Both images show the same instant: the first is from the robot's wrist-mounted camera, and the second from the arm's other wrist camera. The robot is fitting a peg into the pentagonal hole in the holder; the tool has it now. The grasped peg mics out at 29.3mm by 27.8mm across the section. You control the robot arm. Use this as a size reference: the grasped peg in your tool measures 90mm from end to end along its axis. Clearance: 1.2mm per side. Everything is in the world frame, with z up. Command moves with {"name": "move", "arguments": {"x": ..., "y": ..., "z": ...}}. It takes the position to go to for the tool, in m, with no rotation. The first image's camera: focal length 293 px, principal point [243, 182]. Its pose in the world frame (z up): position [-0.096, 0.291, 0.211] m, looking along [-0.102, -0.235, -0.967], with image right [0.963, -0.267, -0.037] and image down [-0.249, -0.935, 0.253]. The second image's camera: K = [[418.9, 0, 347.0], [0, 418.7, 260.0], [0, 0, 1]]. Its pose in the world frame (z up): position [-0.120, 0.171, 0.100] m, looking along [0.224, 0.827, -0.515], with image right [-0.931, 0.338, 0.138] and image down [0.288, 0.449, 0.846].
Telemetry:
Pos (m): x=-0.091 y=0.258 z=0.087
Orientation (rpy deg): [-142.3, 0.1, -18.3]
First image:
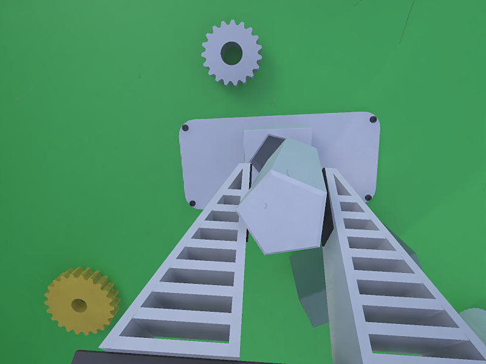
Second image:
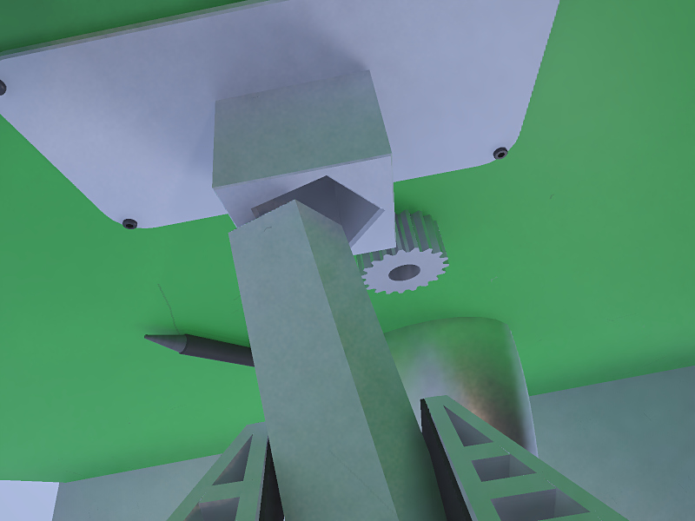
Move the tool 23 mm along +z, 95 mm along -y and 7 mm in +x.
{"name": "move", "arguments": {"x": -0.084, "y": 0.163, "z": 0.110}}
